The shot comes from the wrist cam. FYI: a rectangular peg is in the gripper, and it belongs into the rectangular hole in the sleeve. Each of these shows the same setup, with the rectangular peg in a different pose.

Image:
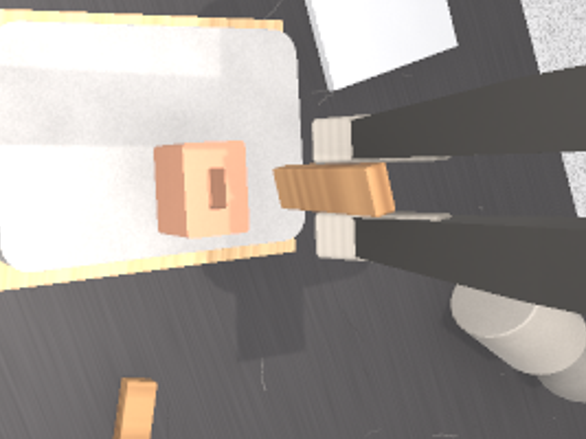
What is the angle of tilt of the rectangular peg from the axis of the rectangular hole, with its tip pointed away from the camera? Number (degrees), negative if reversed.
5.6
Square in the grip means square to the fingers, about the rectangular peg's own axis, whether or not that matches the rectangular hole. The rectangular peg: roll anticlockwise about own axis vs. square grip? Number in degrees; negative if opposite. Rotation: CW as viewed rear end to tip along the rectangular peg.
13.0
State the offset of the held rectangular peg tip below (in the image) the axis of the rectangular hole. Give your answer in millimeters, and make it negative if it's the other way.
-0.8
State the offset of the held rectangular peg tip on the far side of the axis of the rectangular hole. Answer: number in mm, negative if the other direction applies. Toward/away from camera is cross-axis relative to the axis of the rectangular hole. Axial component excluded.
7.8
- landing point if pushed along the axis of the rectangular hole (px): (245, 185)

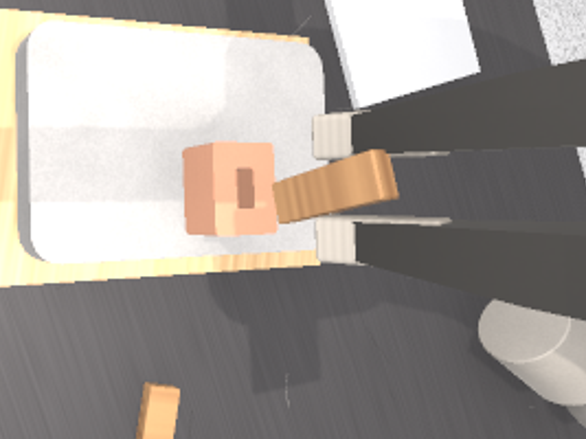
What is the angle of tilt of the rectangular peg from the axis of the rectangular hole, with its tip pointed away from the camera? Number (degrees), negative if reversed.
0.2
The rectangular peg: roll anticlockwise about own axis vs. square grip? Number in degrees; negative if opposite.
0.0
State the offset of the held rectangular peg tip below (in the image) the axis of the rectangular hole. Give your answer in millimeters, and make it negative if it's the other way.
3.7
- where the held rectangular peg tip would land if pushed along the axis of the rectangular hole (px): (246, 204)

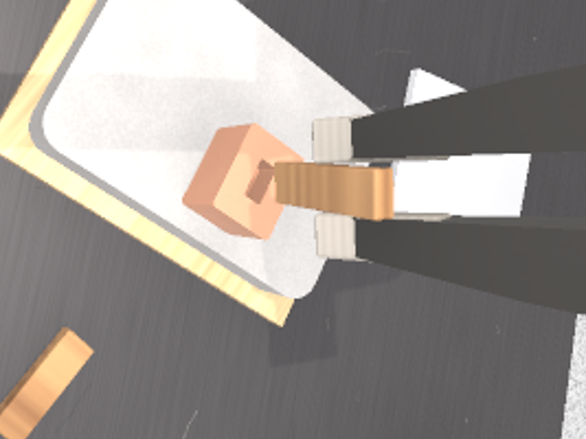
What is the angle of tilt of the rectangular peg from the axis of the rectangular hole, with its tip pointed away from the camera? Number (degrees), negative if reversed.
2.2
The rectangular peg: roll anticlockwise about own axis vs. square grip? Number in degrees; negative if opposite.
1.9
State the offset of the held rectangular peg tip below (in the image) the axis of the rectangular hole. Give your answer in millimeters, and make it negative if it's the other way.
0.0
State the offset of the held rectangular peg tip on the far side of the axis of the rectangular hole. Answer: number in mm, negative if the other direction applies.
0.0
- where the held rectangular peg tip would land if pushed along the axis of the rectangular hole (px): (260, 181)

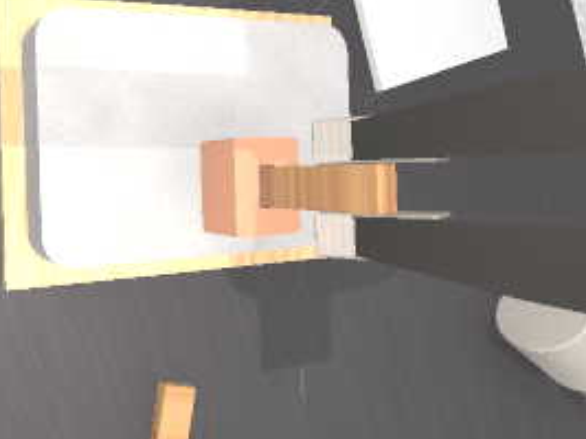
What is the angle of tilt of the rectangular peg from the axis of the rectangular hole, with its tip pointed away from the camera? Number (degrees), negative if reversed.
0.0
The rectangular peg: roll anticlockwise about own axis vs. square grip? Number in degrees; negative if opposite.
0.0
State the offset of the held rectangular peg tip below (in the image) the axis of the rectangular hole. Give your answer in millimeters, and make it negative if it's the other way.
0.0
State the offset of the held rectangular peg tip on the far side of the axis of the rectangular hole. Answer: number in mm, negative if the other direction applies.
0.0
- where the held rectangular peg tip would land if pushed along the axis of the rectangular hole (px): (267, 186)

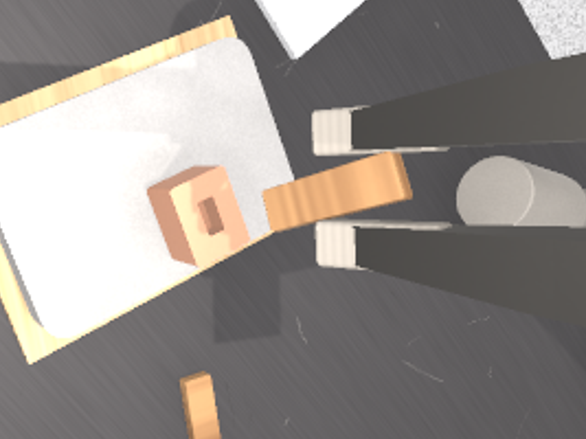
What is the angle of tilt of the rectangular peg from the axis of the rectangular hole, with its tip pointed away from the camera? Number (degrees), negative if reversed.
-15.4
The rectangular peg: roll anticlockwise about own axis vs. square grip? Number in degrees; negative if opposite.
-2.4
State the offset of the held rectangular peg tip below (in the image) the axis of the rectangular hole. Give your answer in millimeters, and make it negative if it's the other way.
-2.7
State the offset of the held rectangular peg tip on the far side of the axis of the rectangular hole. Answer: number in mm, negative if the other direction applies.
-2.9
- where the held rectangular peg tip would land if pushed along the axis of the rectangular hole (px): (202, 204)

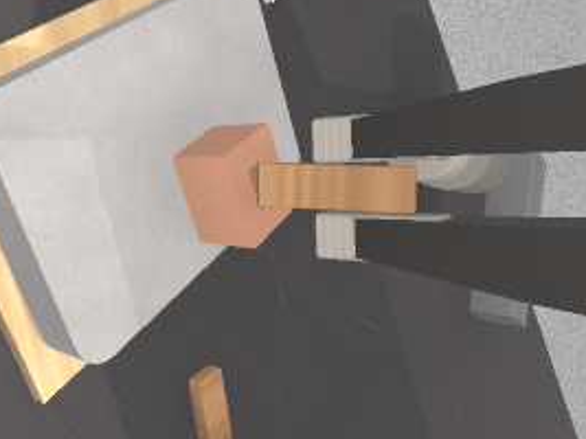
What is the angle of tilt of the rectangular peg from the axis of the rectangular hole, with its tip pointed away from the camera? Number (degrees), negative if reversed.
-25.8
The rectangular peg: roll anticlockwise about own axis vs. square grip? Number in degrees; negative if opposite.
1.4
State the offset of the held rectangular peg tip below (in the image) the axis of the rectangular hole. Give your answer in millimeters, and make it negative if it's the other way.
-0.3
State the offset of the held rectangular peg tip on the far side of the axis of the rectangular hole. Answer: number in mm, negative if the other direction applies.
-2.9
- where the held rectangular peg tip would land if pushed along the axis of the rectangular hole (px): (252, 183)

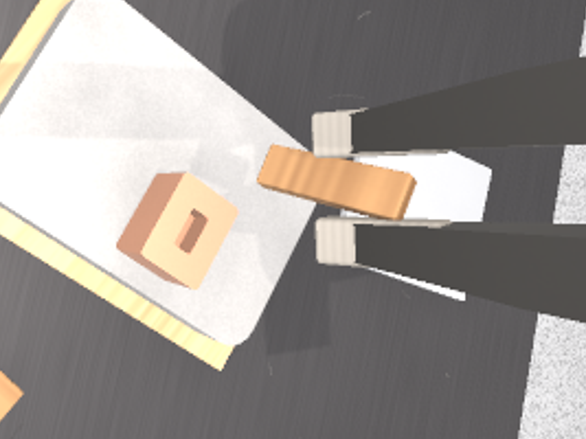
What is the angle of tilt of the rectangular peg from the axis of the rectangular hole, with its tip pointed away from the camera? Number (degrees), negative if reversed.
-22.4
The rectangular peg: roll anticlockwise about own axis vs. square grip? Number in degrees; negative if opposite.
-22.4
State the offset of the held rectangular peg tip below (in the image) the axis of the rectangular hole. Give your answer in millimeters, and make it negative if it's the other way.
-14.9
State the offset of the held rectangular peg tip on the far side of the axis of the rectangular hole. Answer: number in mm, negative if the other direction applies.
8.7
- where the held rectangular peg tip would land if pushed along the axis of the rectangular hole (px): (228, 166)

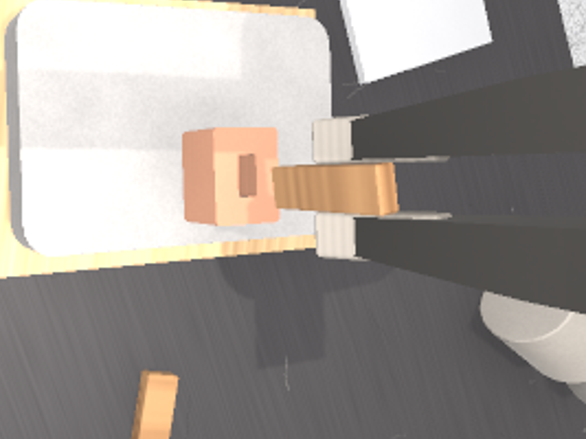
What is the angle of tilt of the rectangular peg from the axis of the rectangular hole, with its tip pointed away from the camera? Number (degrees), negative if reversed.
0.0
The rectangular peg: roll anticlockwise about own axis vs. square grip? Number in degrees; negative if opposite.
5.5
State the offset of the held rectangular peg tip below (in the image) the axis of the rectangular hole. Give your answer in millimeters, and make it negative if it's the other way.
2.3
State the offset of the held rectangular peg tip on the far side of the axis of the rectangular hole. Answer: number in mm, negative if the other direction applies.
3.3
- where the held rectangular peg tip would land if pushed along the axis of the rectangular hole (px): (259, 186)
